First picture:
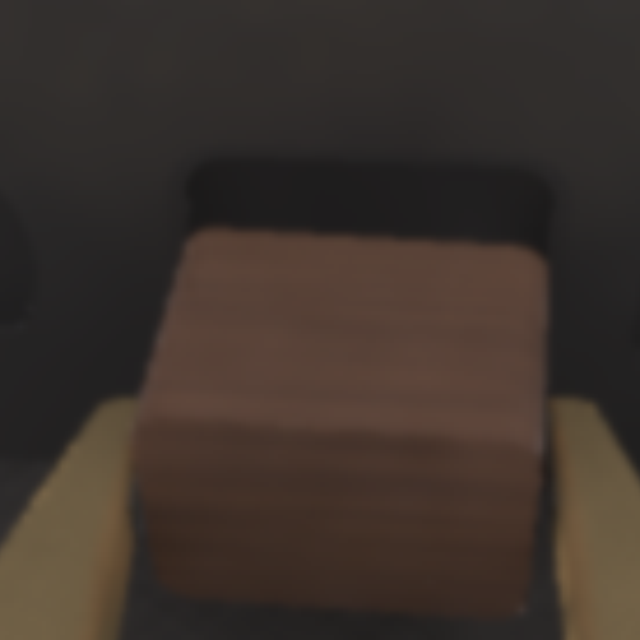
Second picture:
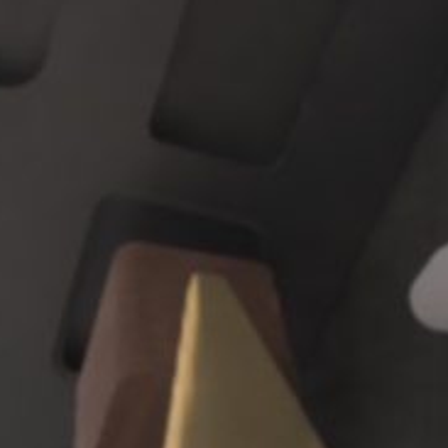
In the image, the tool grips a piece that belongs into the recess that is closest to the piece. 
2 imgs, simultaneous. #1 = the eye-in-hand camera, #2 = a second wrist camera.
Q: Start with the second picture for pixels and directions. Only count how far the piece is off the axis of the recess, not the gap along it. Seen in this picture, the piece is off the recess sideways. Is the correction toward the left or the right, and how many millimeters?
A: Toward the left, 1.9 mm
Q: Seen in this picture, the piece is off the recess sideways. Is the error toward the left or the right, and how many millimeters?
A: Toward the right, 1.9 mm
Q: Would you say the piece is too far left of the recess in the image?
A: No
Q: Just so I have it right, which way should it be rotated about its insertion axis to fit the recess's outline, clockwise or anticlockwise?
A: Clockwise
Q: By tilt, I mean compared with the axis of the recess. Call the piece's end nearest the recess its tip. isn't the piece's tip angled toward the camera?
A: yes
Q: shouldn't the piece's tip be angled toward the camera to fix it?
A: no
